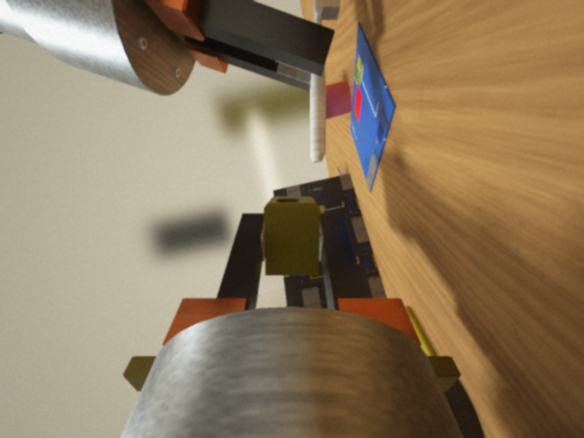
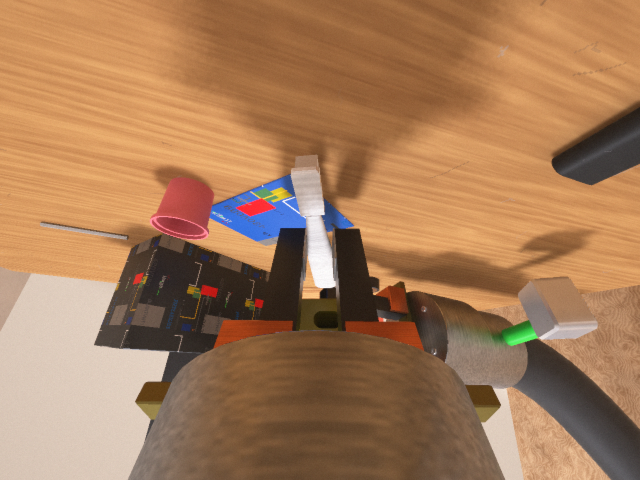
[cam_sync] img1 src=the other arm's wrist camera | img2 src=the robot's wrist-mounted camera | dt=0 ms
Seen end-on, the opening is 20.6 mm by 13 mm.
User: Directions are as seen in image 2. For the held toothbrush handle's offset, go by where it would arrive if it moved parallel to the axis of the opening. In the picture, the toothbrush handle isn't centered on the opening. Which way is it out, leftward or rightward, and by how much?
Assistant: Leftward, 2.5 mm
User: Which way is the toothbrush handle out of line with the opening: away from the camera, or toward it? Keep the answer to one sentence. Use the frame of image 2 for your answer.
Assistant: It is out of line away from the camera.
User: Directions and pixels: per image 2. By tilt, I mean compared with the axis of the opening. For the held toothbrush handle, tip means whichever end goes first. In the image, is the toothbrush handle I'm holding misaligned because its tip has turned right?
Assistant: Yes
